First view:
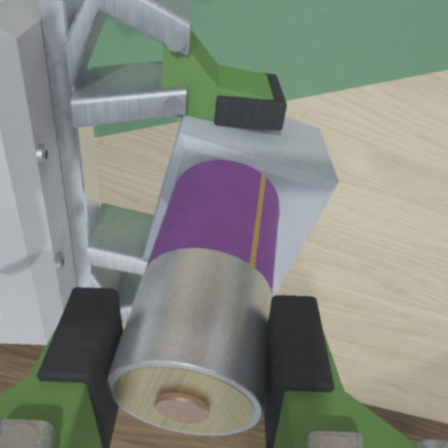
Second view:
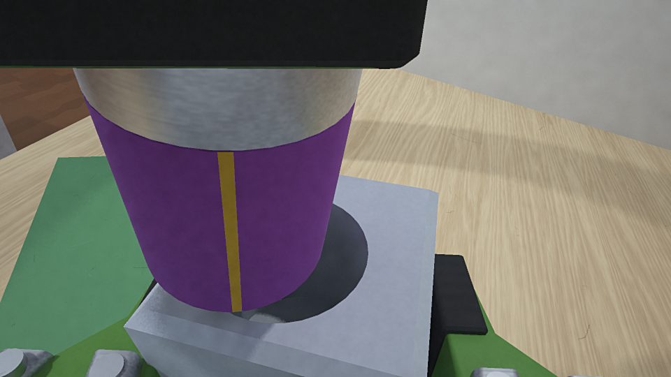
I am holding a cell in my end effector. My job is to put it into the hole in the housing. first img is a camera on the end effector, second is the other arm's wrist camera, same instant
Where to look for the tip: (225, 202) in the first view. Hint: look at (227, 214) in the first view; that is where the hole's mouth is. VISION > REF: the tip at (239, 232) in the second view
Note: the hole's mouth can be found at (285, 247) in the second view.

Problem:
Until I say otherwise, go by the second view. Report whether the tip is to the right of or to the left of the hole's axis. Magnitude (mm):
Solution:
6.6 mm left
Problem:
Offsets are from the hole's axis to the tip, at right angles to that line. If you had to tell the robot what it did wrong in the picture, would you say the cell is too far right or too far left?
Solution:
I'd say it's too far left.
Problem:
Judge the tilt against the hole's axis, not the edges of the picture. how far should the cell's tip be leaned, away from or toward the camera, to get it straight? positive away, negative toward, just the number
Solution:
-8.6°
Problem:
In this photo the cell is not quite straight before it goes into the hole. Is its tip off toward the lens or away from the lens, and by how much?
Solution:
Away from the lens, 8.6°
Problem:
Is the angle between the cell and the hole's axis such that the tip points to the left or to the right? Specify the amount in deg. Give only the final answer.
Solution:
6.1° left
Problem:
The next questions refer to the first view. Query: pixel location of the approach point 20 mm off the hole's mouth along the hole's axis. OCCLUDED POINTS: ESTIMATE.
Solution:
(226, 266)
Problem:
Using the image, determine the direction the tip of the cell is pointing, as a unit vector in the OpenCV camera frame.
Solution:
[0.14, -0.68, 0.71]
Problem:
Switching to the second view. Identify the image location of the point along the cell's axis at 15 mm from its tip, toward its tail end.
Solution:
(235, 158)
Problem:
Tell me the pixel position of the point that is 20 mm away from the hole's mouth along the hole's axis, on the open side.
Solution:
(273, 141)
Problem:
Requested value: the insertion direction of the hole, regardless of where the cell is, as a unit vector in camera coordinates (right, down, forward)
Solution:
[-0.01, 0.78, 0.63]
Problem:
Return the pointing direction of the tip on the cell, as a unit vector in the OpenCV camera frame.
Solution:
[-0.15, 0.69, 0.70]
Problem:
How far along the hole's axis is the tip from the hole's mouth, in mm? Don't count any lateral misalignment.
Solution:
4.3 mm
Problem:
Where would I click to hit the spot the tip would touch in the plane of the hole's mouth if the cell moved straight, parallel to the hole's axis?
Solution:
(243, 251)
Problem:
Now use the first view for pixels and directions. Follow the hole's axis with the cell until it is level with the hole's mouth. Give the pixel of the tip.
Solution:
(226, 192)
